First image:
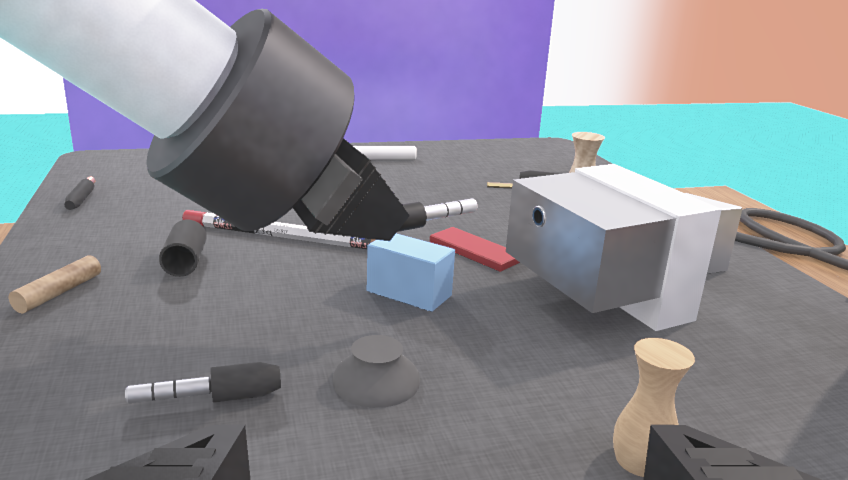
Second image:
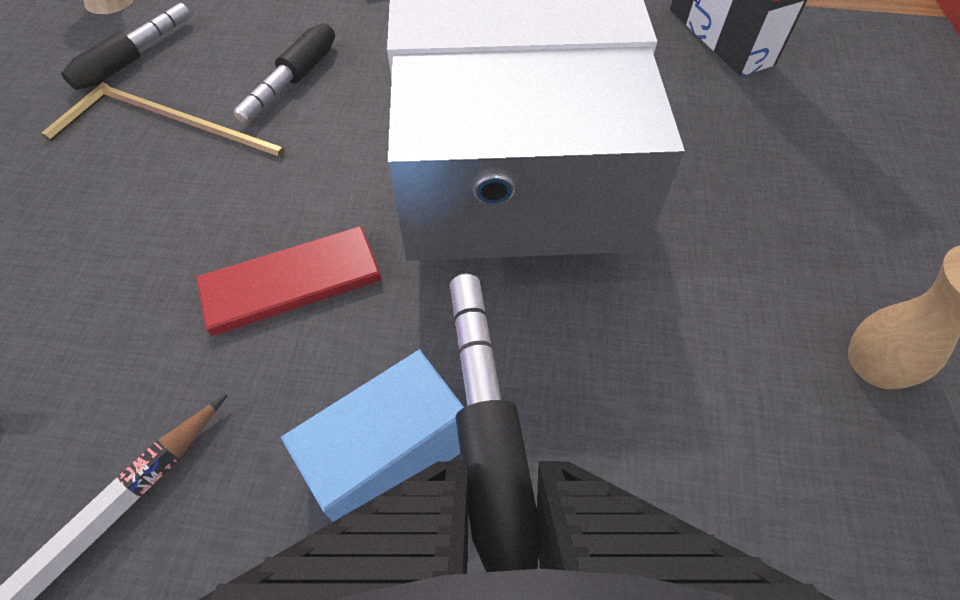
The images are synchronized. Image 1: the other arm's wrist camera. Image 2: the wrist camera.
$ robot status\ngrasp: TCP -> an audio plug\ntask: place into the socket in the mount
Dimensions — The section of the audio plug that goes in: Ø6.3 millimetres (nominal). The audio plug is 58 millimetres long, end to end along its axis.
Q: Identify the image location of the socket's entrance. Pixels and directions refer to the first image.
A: (538,216)
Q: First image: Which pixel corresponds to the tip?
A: (474,205)
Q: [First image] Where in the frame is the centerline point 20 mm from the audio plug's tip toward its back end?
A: (438,211)
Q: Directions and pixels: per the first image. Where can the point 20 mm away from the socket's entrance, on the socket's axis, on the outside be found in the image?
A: (502,221)
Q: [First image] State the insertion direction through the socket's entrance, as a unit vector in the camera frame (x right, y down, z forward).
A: [0.89, -0.14, 0.43]
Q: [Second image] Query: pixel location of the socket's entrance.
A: (494,191)
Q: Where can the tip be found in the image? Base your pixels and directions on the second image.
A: (464,279)
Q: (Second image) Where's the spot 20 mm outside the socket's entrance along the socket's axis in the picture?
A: (499,256)
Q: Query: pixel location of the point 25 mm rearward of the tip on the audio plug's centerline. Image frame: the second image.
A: (482,388)
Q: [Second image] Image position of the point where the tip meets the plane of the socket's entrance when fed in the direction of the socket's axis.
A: (459,173)
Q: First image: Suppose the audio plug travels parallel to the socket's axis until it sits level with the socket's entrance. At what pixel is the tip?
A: (529,197)
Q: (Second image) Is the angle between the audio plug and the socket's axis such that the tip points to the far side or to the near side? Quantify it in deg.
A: 0°
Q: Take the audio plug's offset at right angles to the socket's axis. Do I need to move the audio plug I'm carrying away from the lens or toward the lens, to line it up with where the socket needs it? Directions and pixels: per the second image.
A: I need to move it away from the lens.
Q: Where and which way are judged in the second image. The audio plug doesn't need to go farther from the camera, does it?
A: Yes, it does.
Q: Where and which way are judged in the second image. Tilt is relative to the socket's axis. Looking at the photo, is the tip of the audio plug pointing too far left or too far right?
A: It's pointing too far left.
